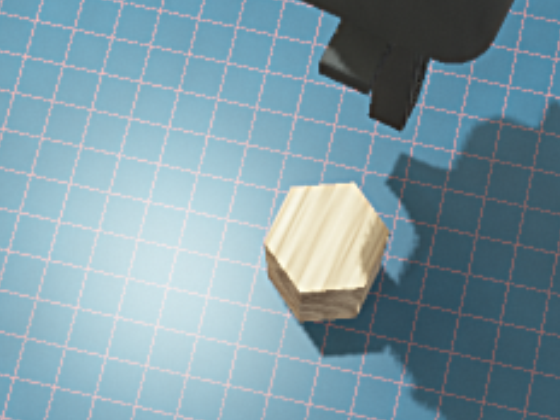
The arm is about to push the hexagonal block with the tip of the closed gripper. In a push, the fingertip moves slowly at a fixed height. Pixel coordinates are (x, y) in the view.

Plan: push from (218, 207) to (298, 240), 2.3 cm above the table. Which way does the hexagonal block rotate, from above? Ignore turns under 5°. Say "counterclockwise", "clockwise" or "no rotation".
no rotation

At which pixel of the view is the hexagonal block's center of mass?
(325, 255)

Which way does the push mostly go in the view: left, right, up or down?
right
